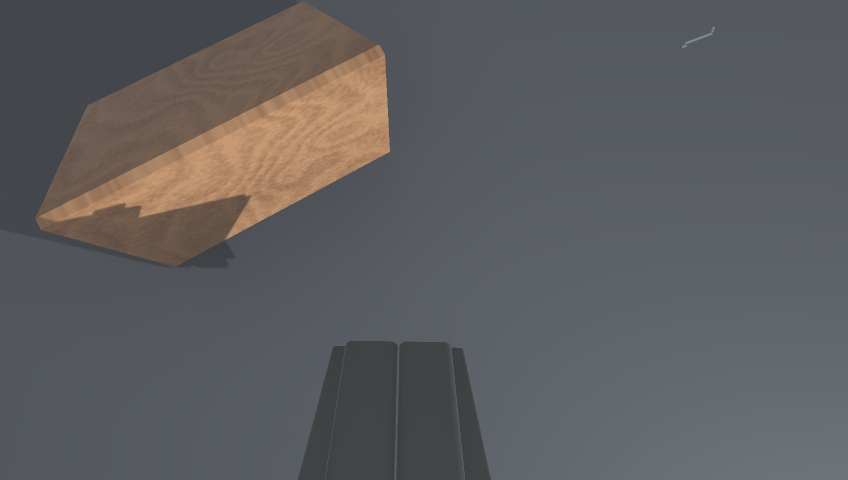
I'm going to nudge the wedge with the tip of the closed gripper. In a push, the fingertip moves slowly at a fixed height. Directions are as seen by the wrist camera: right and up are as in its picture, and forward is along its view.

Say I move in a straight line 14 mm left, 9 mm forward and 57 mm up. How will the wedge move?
It slides, and turns counterclockwise by about 30° (seen from above).

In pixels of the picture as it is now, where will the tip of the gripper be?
(323, 66)

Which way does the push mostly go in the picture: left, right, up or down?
up

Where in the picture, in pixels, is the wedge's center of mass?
(235, 128)

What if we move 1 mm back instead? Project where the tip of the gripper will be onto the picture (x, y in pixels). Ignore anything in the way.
(396, 397)
